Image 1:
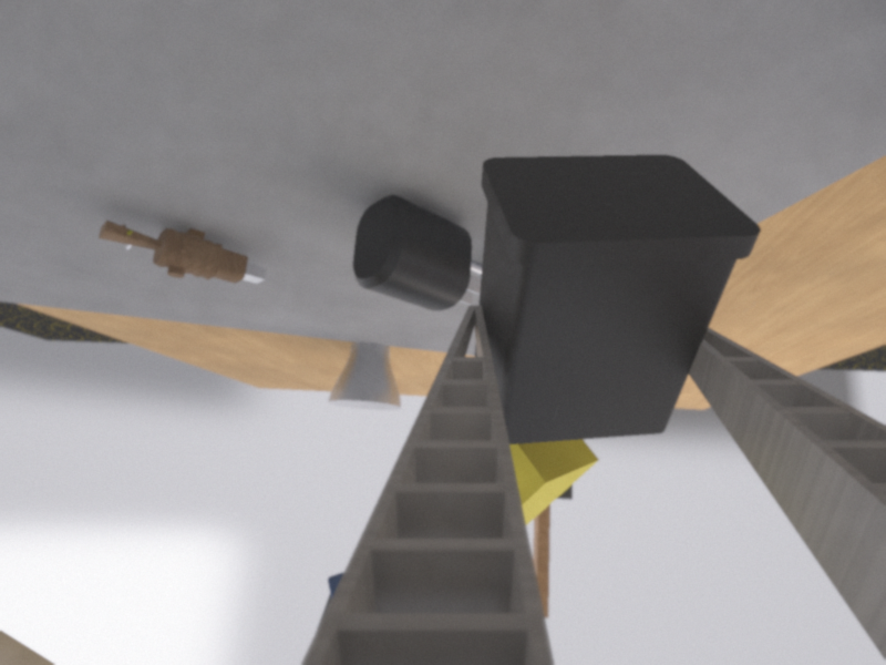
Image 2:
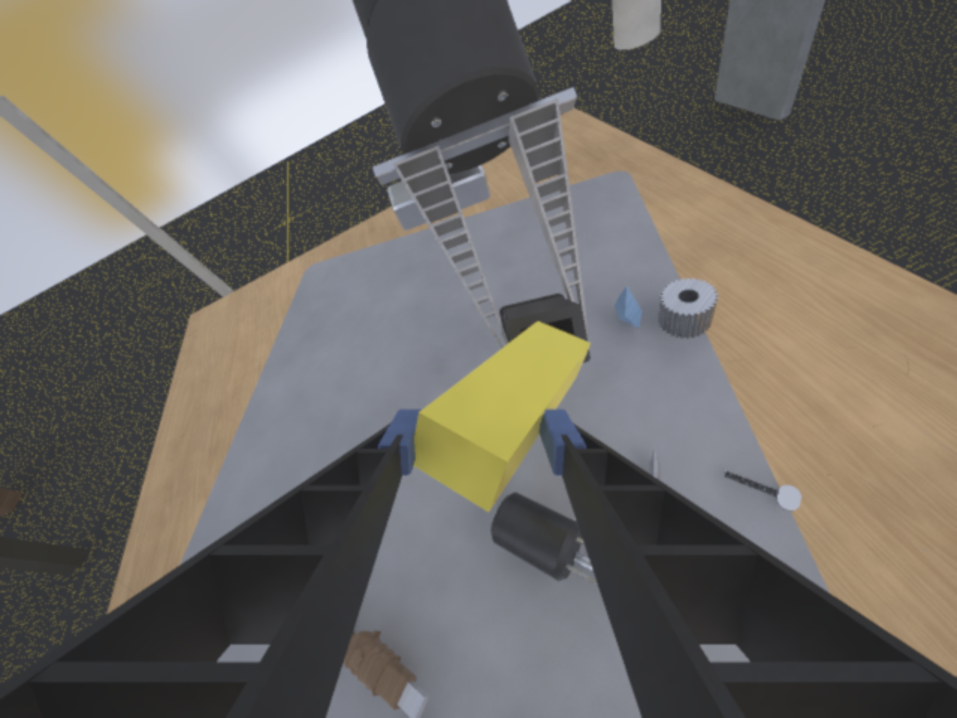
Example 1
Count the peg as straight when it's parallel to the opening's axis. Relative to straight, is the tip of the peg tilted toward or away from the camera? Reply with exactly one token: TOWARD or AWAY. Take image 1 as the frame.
AWAY
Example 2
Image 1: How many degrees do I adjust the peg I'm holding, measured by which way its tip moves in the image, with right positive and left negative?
-26.0°
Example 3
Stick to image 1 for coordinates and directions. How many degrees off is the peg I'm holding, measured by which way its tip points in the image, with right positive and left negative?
26.0°
